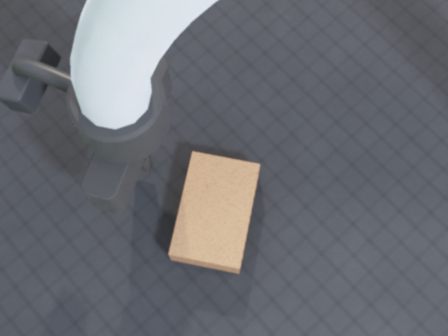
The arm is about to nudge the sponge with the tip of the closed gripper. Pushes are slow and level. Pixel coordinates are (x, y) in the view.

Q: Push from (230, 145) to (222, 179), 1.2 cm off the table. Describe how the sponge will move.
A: It slides along with almost no turn.

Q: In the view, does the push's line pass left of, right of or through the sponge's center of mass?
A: Through it

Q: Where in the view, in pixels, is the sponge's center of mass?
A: (215, 212)
